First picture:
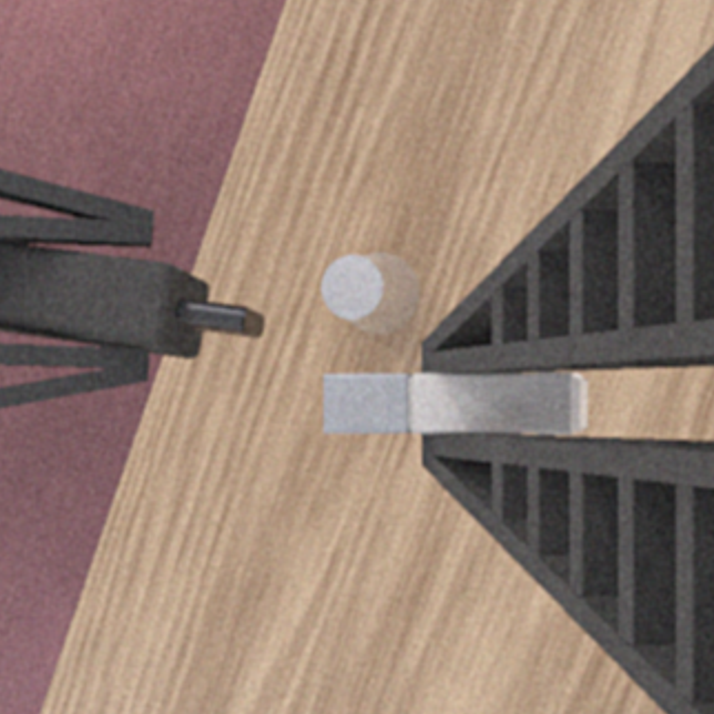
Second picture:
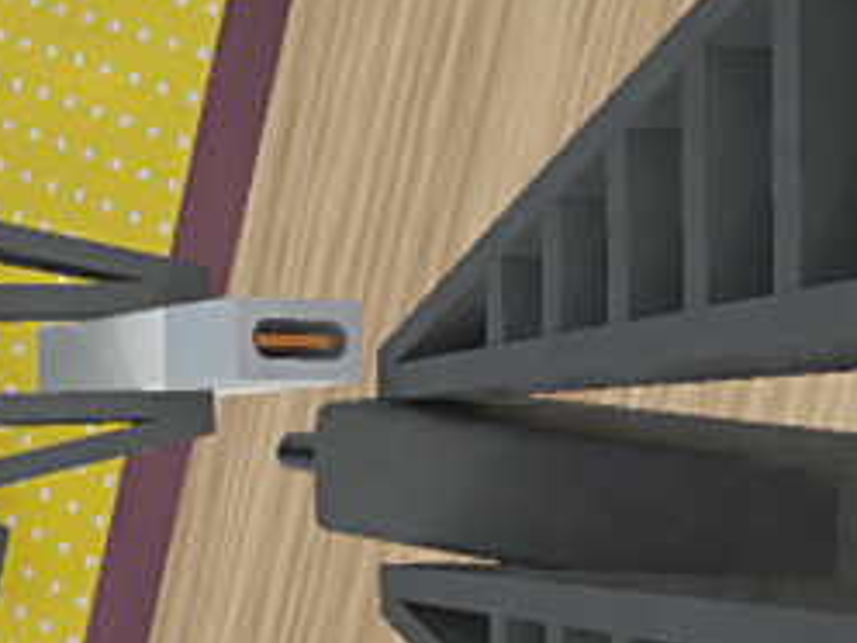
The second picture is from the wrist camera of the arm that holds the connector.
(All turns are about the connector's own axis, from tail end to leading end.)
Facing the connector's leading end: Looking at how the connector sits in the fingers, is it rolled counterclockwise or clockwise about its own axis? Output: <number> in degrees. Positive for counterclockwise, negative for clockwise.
-4
